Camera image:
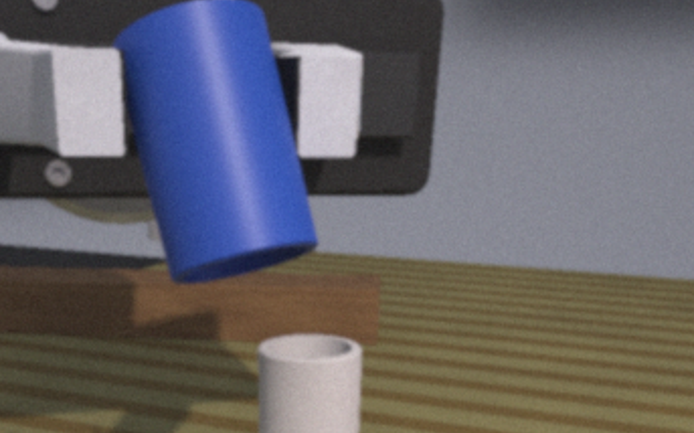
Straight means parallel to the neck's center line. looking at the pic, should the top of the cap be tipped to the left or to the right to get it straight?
right
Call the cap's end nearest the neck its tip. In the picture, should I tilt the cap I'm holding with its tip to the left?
Yes
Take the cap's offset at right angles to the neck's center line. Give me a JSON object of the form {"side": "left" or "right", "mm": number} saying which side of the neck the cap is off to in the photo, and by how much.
{"side": "left", "mm": 9}
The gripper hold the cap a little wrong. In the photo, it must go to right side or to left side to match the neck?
Right side
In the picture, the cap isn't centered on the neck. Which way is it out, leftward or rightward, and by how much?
Leftward, 9 mm
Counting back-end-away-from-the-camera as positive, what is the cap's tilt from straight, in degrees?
17 degrees
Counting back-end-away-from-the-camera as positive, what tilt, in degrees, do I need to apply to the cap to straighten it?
-17 degrees
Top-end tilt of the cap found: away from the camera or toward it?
The top end is tilted 17° away from the camera.
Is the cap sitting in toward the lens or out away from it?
in
